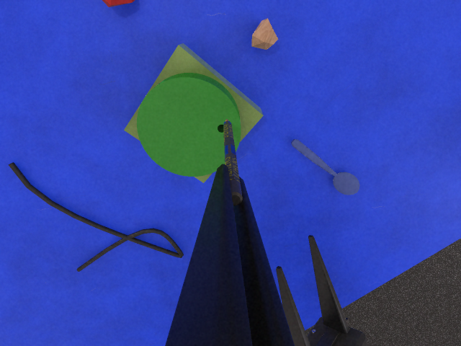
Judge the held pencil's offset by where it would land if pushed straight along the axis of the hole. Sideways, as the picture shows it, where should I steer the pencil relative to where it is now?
Further left
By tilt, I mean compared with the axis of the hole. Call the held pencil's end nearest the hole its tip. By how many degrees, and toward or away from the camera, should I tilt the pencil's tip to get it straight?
2 degrees, toward the camera.
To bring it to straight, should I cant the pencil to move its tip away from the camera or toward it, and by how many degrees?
Tip toward the camera, 2°
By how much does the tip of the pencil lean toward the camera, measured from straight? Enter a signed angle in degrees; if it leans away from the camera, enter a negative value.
-2°
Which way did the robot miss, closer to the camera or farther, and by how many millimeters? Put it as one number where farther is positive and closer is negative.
-12.9 mm
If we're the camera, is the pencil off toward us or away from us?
toward us
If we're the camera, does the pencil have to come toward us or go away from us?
away from us
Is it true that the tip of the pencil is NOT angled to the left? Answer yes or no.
no
